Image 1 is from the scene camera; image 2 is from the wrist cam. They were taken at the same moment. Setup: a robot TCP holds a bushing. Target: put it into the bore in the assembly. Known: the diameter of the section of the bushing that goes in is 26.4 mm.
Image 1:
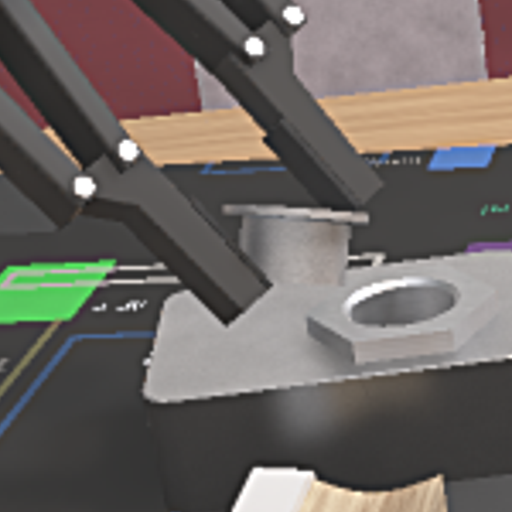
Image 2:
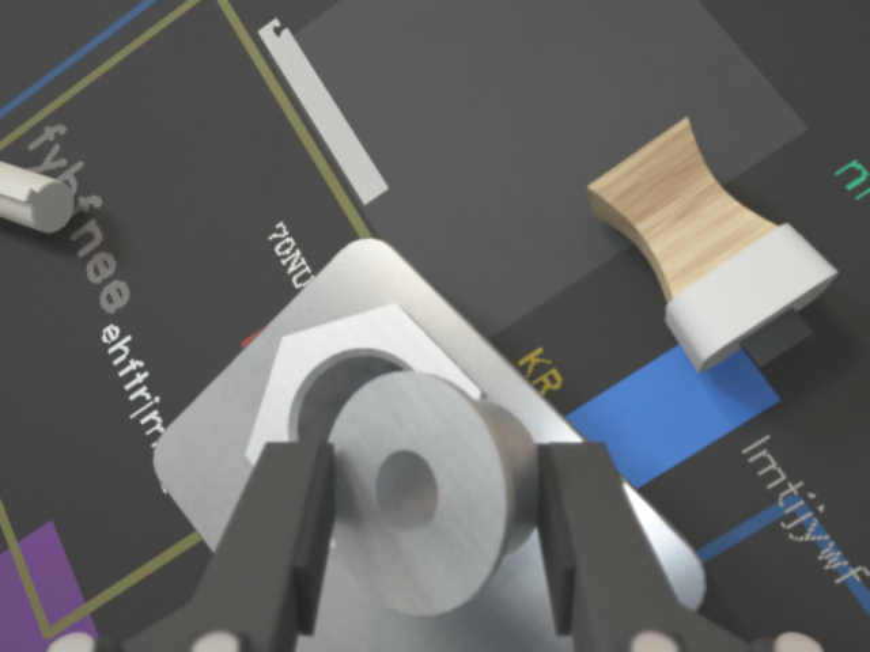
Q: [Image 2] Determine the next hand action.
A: Tilt the bushing's back end 10.4 degrees toward the top of the picture and 22.7 degrees toward the viewer, pivoting on its leading end. Shift the bushing 6 mm toward the top of the picture and 27 mm away from the viewer. Then push it straight in.
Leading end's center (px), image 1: x=292, y=282
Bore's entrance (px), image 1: x=401, y=301
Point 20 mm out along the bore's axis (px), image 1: x=390, y=228
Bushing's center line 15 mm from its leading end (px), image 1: x=296, y=221
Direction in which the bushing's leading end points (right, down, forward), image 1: [-0.07, 1.00, 0.02]
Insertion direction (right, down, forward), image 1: [0.13, 0.91, 0.39]
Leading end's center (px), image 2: x=476, y=478
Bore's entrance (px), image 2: x=359, y=424
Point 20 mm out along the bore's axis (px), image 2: x=318, y=415
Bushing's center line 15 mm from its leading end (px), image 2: x=418, y=489
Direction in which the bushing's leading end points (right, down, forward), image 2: [0.62, 0.04, 0.78]
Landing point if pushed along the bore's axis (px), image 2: x=492, y=479
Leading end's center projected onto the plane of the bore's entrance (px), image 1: x=300, y=333

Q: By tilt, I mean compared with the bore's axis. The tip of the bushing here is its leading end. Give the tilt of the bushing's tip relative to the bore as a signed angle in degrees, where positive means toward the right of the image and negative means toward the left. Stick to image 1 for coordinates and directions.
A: -12.7°
